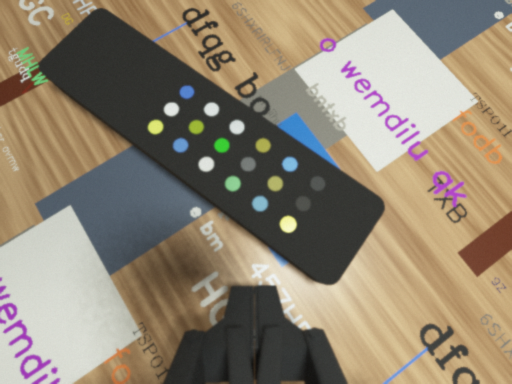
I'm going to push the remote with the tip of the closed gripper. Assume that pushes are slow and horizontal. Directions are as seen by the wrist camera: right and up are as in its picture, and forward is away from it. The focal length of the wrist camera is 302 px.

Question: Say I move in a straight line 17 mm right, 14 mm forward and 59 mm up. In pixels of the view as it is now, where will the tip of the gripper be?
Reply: [289, 171]

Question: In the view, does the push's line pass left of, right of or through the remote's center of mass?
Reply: Right of it

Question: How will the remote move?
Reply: It slides, and turns counterclockwise by about 25° (seen from above).

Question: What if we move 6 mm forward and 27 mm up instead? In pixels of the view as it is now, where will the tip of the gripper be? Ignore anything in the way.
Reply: [254, 238]
